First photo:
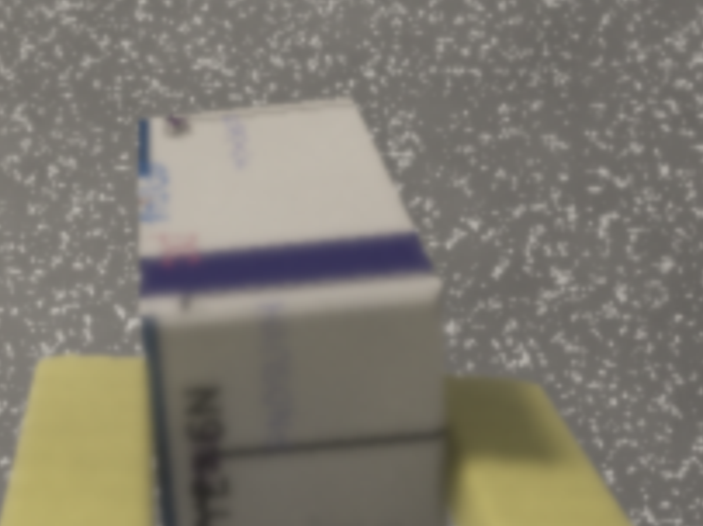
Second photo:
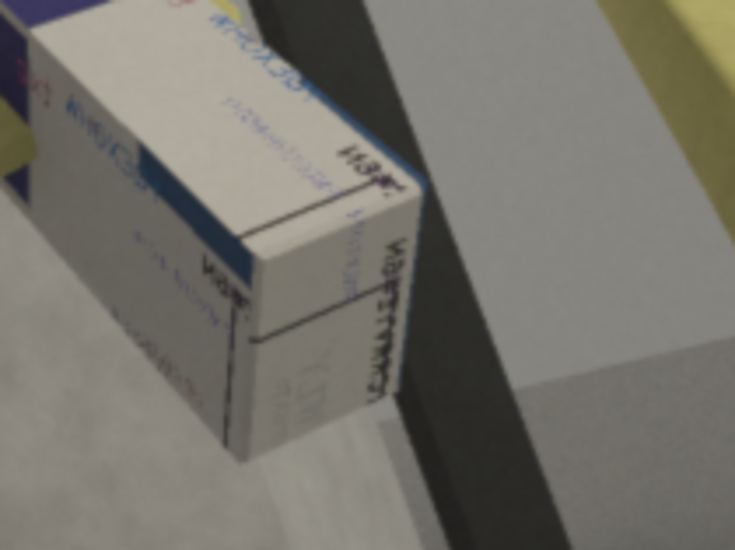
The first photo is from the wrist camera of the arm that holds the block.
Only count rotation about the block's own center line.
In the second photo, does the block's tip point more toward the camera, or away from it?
Toward

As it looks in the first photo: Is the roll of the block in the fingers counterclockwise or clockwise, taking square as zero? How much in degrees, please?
Counterclockwise, 9°
